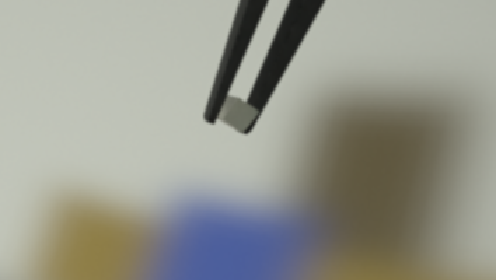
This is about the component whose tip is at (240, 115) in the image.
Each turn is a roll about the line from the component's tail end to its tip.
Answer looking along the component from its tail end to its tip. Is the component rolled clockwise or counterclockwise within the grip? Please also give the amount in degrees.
Counterclockwise, 16 deg
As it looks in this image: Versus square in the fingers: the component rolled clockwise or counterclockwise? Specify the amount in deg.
Clockwise, 16 deg
